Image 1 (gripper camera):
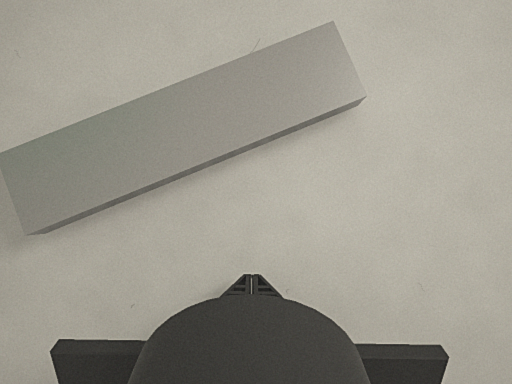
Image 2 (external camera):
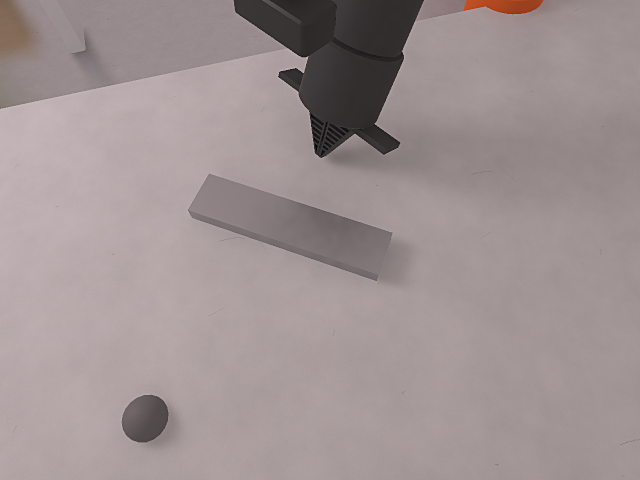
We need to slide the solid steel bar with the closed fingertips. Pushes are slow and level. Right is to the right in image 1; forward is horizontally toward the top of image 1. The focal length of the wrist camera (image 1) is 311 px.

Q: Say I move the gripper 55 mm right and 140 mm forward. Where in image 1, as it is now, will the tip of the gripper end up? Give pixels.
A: [356, 12]

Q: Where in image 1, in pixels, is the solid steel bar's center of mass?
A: [186, 128]

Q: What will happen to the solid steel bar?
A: It slides, and turns counterclockwise by about 20° (seen from above).
